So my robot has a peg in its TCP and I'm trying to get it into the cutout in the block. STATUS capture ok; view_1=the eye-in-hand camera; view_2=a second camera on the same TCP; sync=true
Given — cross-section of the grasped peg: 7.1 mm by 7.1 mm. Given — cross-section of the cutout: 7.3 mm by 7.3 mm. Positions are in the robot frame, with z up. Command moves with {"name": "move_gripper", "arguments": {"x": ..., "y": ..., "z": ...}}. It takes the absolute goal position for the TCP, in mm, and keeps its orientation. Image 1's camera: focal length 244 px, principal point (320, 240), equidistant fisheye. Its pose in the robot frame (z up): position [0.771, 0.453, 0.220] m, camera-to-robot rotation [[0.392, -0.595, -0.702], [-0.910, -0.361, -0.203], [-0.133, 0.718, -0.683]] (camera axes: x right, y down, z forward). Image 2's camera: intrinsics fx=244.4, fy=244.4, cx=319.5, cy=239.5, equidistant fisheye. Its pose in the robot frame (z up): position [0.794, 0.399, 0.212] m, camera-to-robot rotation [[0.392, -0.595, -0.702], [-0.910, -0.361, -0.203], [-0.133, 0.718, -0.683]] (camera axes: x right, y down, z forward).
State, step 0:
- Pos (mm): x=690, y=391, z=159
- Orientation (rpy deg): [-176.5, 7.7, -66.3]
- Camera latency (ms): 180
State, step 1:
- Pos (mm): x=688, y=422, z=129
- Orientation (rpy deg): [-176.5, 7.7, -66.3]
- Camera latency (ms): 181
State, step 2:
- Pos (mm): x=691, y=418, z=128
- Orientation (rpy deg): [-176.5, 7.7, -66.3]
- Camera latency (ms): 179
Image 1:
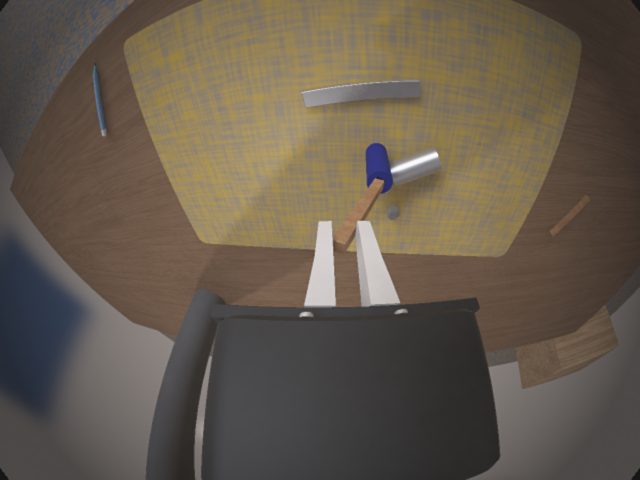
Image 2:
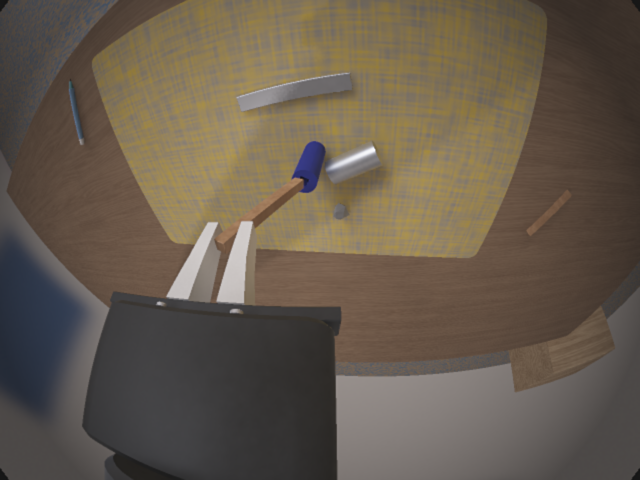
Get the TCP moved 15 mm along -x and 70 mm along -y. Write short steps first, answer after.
Now at x=691, y=418, z=128
Move by x=-15, y=-70, z=0
x: 691 - 15 = 676
y: 418 - 70 = 348
z: 128 + 0 = 128
Answer: {"name": "move_gripper", "arguments": {"x": 676, "y": 348, "z": 128}}

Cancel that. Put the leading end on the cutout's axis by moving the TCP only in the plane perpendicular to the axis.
{"name": "move_gripper", "arguments": {"x": 688, "y": 415, "z": 128}}
